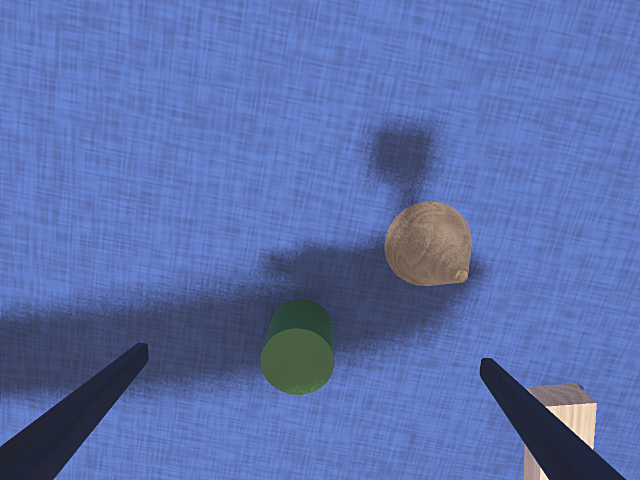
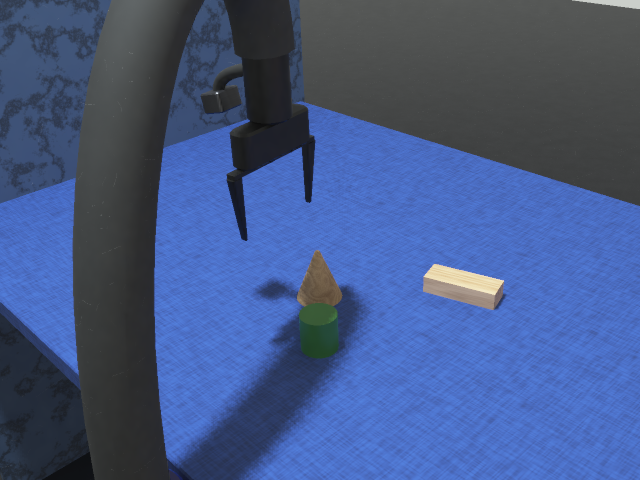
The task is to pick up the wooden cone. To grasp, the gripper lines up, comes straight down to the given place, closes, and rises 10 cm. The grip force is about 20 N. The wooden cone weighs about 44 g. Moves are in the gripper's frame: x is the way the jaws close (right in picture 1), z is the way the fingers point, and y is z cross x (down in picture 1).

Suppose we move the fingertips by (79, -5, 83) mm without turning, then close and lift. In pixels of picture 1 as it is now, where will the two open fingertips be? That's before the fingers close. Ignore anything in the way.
(363, 270) and (570, 279)

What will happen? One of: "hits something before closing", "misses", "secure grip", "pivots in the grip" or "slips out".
secure grip
